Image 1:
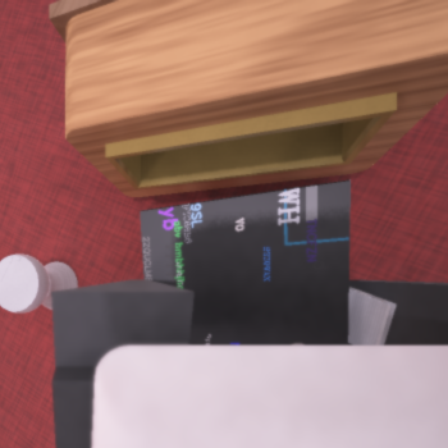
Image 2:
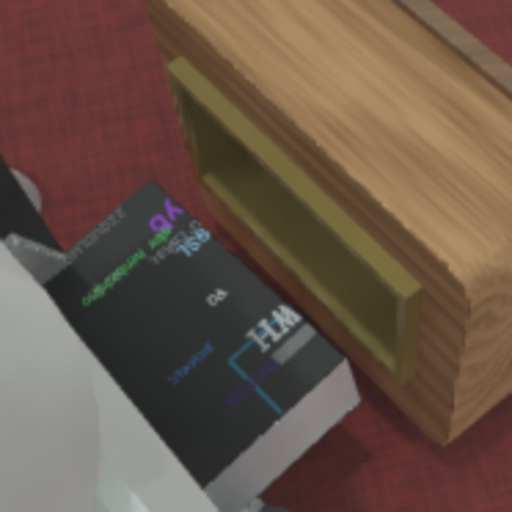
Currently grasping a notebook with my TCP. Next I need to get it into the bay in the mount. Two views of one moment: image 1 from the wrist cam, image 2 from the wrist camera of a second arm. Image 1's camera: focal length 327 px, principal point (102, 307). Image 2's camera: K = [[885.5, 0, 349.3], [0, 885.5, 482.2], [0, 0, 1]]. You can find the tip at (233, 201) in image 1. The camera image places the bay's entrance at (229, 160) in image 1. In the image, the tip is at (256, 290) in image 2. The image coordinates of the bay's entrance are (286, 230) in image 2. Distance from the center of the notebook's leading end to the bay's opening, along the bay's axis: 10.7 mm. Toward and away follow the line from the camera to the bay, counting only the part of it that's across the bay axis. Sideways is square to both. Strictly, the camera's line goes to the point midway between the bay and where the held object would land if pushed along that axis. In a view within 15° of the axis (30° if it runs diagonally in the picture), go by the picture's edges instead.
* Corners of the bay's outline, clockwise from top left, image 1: (117, 159), (375, 119), (341, 161), (140, 186)
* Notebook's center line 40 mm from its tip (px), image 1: (236, 314)
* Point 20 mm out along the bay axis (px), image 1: (228, 222)
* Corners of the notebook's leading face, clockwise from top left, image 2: (151, 178), (345, 356), (360, 401), (184, 236)
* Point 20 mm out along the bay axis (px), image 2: (210, 284)
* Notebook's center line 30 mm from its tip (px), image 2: (152, 382)
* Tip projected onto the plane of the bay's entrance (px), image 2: (295, 262)
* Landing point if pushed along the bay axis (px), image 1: (234, 171)
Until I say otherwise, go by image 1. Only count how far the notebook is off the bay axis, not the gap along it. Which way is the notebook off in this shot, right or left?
It's off to the right.
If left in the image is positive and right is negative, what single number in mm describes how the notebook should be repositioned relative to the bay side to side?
+2 mm
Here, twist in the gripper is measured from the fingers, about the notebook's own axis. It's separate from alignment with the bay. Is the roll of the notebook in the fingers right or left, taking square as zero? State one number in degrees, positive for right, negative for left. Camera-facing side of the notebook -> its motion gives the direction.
-24
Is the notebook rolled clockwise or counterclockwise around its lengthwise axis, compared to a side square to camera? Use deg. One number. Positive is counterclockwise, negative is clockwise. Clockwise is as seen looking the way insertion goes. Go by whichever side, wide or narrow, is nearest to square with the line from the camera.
2
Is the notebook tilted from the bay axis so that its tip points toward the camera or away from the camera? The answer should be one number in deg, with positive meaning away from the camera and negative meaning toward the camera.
-7
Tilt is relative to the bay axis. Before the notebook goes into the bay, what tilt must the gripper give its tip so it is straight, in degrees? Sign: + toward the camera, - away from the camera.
-7°
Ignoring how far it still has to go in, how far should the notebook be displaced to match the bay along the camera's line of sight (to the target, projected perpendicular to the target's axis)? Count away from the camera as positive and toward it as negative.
-10 mm
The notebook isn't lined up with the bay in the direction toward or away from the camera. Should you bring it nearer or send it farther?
Nearer
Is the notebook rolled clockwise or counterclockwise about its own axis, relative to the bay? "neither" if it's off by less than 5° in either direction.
neither
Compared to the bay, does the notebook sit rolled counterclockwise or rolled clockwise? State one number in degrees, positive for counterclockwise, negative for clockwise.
2
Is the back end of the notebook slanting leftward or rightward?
It slants rightward.
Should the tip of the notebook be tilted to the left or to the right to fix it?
The tip should be tilted to the right.
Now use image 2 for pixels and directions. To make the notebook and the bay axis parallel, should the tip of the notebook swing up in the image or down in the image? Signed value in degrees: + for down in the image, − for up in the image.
6
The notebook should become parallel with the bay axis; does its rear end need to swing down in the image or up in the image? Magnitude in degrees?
Up, 6°
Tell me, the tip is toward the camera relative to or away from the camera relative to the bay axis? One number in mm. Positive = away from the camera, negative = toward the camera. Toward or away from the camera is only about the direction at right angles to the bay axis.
8
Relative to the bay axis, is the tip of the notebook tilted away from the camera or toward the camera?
Toward
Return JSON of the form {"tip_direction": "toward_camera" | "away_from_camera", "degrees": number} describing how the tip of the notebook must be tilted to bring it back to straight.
{"tip_direction": "away_from_camera", "degrees": 4}
